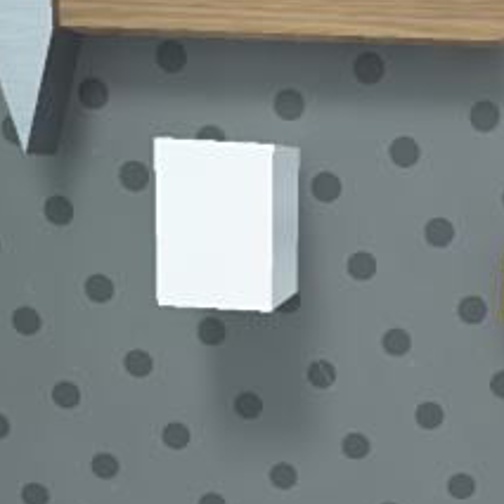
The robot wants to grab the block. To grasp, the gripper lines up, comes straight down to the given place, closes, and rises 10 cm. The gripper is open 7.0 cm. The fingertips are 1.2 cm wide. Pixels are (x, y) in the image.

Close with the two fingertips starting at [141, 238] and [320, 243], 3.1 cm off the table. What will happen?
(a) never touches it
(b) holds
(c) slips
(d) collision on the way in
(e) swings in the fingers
b
